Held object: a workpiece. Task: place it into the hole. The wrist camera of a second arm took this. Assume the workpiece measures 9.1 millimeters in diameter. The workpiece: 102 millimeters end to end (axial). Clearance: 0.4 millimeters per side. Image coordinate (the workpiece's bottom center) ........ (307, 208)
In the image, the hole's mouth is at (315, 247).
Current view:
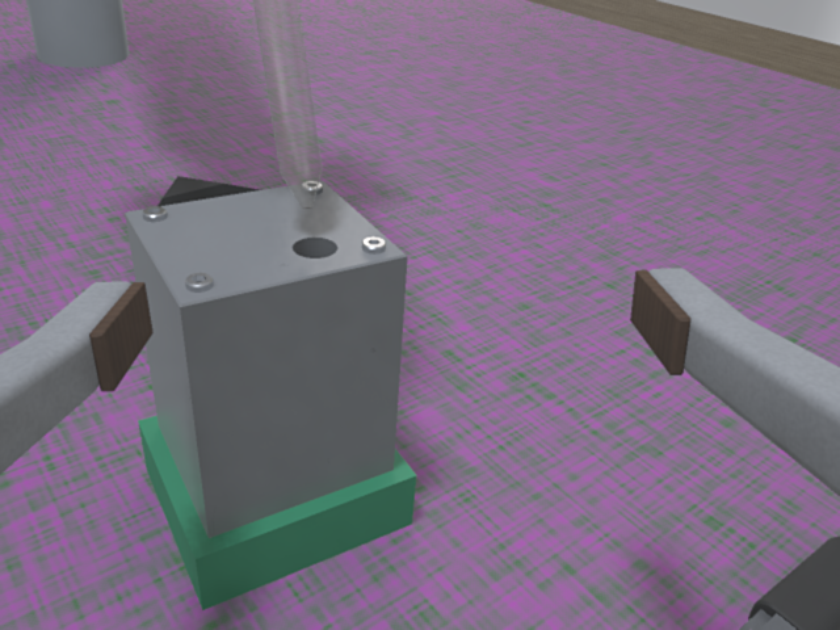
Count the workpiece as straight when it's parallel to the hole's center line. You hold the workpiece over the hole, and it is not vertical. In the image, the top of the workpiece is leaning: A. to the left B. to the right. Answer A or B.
A

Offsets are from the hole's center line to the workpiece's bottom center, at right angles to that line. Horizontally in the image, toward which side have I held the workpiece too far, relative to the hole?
The left.

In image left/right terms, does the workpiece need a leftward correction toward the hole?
No

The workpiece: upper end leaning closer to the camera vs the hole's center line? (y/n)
No

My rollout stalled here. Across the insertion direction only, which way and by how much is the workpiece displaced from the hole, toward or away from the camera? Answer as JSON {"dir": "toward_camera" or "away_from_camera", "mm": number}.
{"dir": "away_from_camera", "mm": 4.6}

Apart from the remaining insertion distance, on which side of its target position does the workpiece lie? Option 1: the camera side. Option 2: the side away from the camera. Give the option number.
2

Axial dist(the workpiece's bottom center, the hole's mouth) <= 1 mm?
No

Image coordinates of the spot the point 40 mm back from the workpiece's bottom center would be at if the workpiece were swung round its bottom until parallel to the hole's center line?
(304, 15)

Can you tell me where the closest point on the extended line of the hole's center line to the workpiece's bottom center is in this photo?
(314, 217)
